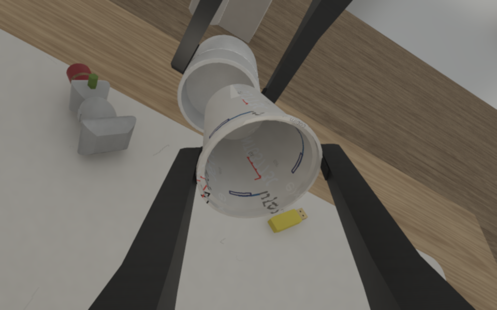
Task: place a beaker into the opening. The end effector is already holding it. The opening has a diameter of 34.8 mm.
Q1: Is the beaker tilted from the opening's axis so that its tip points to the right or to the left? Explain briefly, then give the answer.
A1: Tip at (236, 113)
30 mm back along its center line: (255, 157)
If it were straight, that would be at (234, 152)
The difference has a component of 20.8 px to the right
At about 3.08 px/mm, that's 20.8 / 3.08 = 6.8 mm
Its back end leans asin(6.8 / 30) = 13° that way, so its tip points to the left
Final answer: left
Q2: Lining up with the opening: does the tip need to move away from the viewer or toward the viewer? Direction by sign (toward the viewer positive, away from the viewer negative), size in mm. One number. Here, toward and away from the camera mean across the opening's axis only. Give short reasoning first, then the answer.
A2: Tip at (236, 113), opening at (219, 100)
Gap along the axis ≈ 19.6 mm
Pushed straight in, it lands at (237, 95)
Its miss has a component of 6.7 px toward the viewer
Scale that way ≈ 2.05 px/mm
Offset = 6.7 / 2.05 = 3.3 mm
Final answer: -3.3
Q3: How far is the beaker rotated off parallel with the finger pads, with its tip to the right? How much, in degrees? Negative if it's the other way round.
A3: -12
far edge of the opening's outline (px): (216, 133)
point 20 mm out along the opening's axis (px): (216, 119)
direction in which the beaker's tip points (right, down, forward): [-0.23, -0.58, 0.78]
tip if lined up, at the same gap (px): (216, 118)
